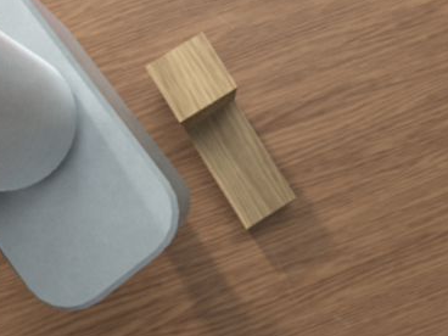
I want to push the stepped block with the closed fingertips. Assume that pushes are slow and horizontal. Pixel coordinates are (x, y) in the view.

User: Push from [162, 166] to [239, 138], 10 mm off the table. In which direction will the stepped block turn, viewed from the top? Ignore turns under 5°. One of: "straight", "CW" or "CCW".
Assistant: CCW
